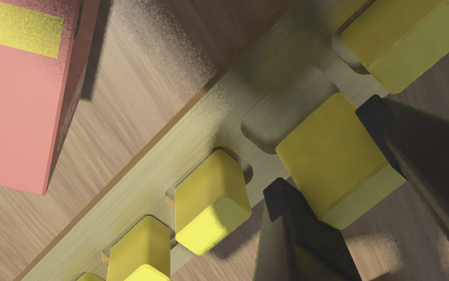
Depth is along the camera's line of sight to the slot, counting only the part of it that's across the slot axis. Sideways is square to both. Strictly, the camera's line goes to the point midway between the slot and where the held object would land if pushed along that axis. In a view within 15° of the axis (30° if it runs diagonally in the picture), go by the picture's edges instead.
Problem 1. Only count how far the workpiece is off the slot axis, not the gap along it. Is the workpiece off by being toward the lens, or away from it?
Toward the lens, 1.6 mm.

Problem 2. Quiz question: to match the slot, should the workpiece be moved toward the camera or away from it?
Away from it

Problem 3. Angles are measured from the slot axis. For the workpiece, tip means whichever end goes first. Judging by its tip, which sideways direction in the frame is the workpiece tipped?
Left

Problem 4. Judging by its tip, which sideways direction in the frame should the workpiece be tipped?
Right

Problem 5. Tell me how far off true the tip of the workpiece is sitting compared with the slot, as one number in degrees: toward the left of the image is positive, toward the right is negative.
7°

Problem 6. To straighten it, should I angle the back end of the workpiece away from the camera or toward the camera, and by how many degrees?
Toward the camera, 18 degrees

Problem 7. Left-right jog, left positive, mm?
3.9 mm

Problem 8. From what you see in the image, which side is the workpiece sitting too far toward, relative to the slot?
The right
